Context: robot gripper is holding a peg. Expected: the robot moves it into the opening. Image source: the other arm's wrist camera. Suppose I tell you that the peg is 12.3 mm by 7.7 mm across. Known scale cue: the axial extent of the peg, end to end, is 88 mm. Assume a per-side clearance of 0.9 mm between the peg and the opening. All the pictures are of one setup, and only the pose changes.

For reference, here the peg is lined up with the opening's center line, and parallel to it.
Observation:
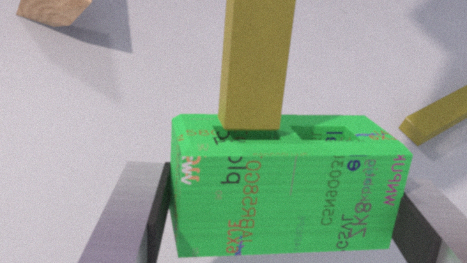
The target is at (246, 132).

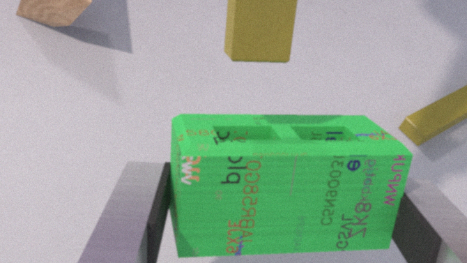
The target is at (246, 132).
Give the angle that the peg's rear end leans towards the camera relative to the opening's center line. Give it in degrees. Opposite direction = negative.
-0.1
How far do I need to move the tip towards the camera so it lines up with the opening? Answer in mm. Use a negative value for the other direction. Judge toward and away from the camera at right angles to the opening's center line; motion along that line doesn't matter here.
0.1
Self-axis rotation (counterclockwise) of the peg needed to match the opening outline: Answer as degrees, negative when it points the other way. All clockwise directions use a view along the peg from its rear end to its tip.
0.0
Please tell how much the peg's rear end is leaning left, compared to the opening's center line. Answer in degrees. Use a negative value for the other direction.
0.0
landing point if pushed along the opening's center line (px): (248, 132)

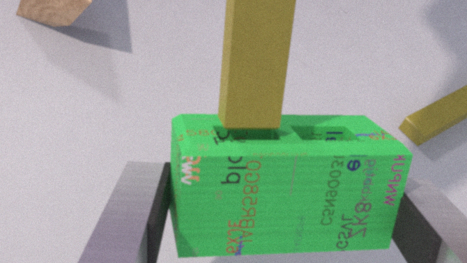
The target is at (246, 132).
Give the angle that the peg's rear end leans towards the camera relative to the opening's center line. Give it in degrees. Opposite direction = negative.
0.0
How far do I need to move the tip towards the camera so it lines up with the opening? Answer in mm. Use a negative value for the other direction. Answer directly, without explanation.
0.0
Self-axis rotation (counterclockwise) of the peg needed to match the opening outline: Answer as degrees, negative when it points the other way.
-0.4
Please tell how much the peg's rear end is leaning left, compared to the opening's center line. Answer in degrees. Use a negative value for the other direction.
0.0
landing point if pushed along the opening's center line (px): (246, 132)

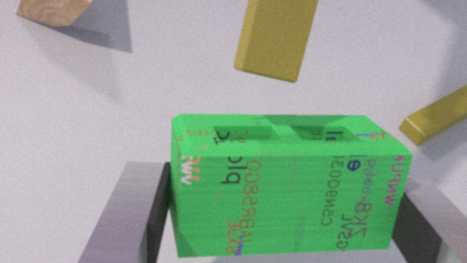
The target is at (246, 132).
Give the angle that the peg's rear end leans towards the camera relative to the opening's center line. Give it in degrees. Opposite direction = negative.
-12.5
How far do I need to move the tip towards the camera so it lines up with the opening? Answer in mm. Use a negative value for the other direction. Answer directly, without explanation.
0.7
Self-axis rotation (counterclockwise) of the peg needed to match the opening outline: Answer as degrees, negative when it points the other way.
-0.8
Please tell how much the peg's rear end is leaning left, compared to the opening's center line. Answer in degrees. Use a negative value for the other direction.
-7.8
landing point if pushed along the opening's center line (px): (257, 132)

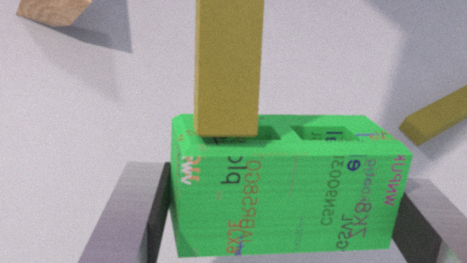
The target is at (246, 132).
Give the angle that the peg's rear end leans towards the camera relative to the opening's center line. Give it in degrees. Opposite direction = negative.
-8.6
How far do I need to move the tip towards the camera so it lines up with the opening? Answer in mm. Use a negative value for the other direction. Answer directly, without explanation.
-7.0
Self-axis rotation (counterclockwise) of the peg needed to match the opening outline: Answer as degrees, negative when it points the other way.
2.0
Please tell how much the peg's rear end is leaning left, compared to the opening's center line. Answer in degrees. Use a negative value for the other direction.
2.7
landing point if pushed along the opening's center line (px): (223, 141)

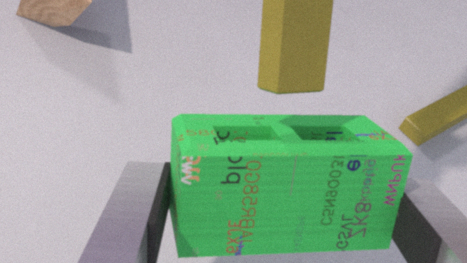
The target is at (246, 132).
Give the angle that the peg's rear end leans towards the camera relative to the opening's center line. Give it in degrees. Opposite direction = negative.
-6.1
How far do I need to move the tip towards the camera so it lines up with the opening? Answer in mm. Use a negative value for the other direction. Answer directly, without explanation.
2.6
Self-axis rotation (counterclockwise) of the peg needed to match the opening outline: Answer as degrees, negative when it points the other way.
-18.0
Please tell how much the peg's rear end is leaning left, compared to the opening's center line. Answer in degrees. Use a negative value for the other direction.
2.5
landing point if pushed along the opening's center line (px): (284, 132)

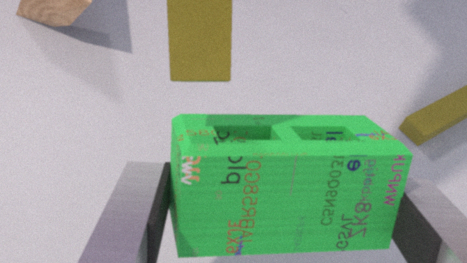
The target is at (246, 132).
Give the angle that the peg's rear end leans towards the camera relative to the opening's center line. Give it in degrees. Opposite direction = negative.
5.2
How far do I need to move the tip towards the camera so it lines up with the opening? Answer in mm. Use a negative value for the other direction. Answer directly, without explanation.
-2.6
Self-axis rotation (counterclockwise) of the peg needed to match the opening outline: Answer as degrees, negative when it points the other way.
10.3
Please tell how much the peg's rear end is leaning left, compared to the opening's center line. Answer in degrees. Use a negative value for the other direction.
3.5
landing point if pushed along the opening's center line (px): (198, 132)

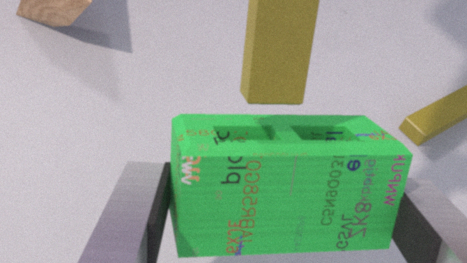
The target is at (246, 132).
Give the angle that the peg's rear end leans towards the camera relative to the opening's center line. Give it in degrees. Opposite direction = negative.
2.2
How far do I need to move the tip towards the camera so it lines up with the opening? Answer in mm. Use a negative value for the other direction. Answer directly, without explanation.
1.5
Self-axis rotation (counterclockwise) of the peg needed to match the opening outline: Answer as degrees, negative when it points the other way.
0.6
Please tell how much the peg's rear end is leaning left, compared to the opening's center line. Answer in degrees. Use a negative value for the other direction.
-0.5
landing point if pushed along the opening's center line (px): (266, 132)
